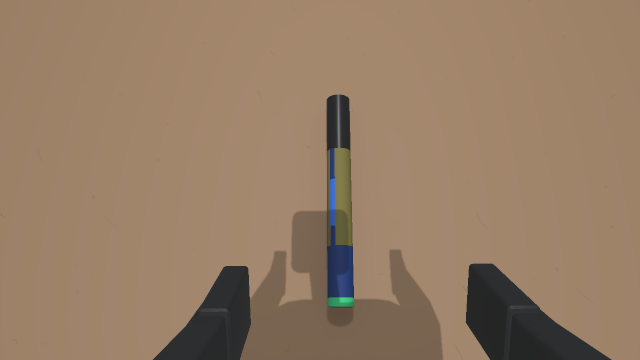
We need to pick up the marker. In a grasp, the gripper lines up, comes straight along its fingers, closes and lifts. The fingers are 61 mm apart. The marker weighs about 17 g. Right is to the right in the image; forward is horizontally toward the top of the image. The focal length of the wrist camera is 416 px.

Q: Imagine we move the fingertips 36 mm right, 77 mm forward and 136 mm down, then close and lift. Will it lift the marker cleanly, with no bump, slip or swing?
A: No.

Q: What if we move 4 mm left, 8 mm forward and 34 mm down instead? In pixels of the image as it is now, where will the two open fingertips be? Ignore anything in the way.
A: (255, 280) and (422, 278)
